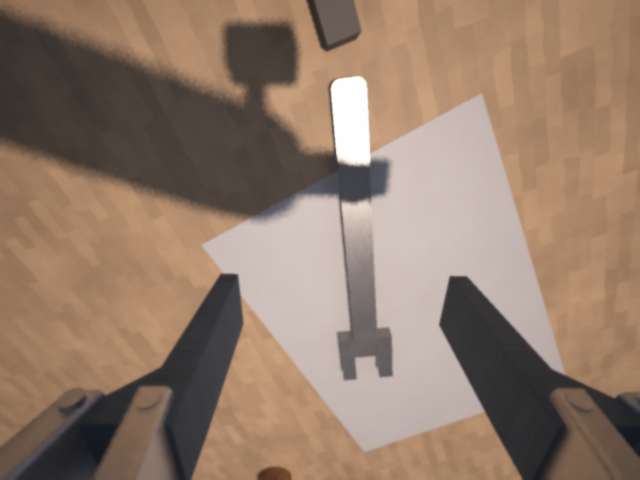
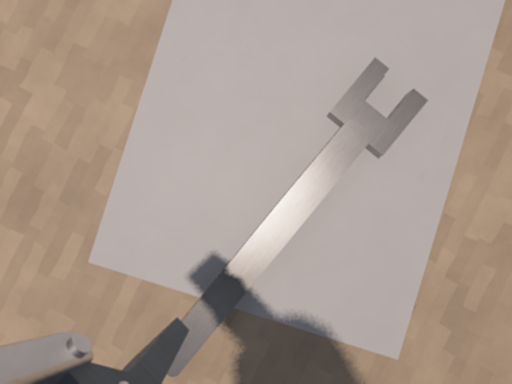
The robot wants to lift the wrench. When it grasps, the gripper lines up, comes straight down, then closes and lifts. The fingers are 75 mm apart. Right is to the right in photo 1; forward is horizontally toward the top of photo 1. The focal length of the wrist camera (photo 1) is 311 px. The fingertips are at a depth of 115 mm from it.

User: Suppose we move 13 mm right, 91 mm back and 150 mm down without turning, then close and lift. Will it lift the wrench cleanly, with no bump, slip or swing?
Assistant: Yes.

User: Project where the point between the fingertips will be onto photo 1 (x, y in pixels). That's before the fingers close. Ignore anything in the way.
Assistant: (341, 284)

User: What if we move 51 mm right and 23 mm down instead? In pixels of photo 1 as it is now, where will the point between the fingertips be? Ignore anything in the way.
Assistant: (454, 268)

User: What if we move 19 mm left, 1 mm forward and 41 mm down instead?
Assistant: (297, 249)

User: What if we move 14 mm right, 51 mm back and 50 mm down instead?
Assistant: (357, 321)

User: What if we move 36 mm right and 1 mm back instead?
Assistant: (439, 302)

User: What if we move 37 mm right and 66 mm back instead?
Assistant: (419, 419)

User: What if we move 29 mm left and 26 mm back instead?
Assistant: (269, 354)

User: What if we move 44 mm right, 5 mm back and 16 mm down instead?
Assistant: (444, 288)

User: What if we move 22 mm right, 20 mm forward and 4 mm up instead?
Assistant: (411, 257)
